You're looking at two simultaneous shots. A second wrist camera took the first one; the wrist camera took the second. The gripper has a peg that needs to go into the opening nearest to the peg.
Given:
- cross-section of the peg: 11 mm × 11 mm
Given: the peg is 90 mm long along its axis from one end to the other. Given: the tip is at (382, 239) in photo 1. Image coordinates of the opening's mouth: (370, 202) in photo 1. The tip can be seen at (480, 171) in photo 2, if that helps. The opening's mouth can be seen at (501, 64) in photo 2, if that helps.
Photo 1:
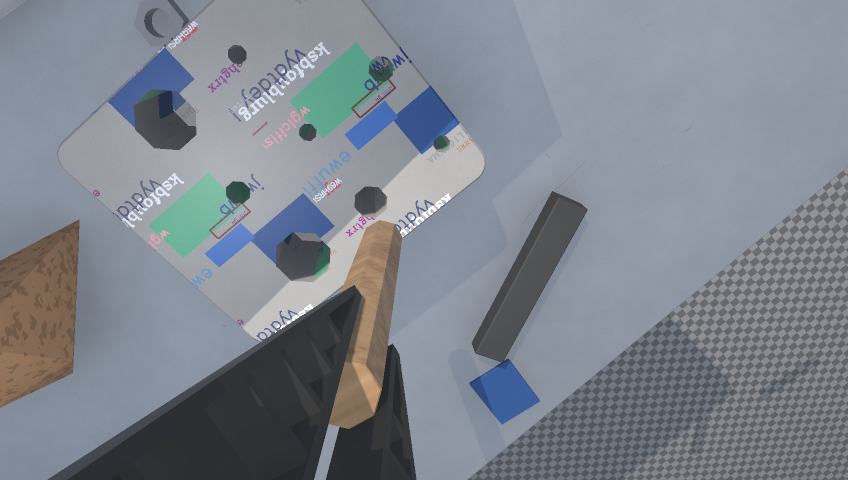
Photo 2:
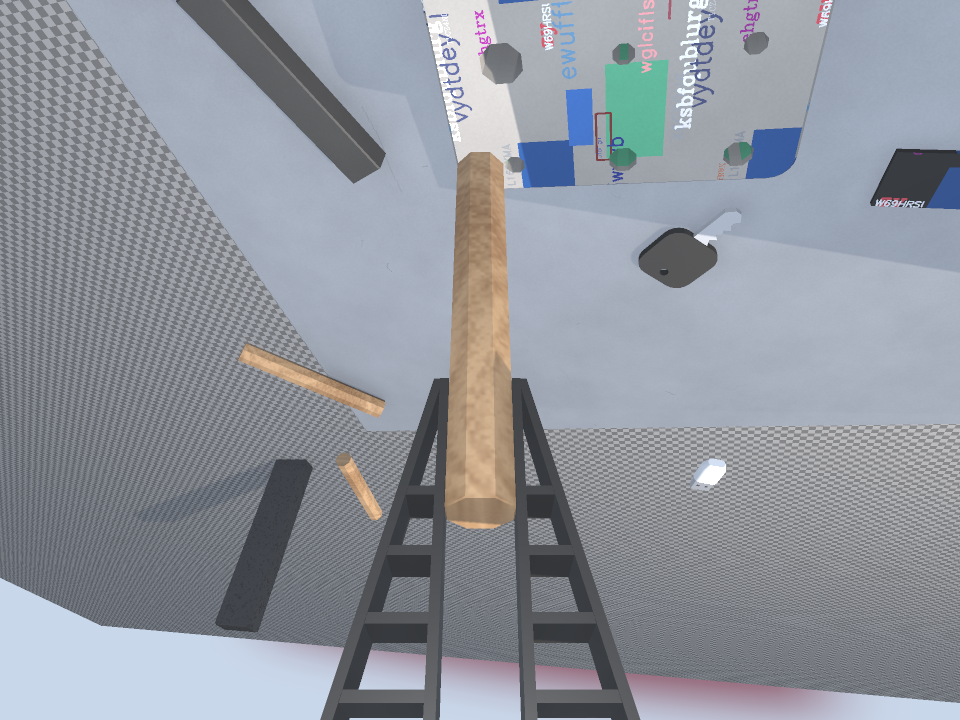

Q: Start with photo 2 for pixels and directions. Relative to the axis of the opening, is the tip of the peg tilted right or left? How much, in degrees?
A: Left, 7.7°

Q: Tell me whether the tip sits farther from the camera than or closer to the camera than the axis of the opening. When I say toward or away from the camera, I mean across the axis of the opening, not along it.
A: Farther

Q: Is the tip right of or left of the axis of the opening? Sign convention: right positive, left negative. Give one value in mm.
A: 1.1

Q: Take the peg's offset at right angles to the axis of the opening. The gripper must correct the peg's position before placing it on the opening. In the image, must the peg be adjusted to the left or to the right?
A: To the left

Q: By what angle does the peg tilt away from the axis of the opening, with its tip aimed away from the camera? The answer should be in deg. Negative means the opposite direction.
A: 3.2
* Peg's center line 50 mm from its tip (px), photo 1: (367, 299)
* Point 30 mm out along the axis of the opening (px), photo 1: (372, 230)
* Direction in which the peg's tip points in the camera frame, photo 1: [0.00, -0.26, 0.97]
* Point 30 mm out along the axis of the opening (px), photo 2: (486, 125)
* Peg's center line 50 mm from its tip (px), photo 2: (480, 324)
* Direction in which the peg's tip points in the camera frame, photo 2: [0.00, -0.77, 0.64]
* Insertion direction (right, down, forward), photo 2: [0.14, -0.78, 0.61]
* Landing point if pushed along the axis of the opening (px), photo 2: (502, 76)
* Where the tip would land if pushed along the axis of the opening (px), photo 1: (378, 196)

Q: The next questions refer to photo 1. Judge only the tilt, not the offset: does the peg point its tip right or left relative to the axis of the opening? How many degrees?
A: Right, 5.3°
